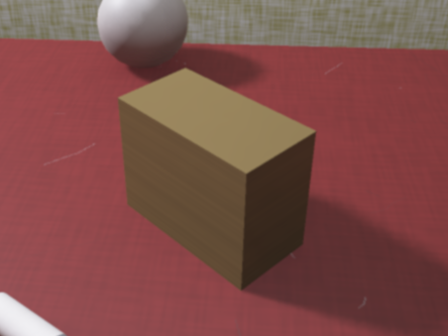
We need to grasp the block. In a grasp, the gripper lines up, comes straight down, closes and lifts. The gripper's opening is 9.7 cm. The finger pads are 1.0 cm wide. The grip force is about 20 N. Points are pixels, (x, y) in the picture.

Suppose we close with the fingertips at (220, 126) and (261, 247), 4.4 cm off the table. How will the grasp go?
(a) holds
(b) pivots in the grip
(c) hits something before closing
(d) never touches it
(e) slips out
c
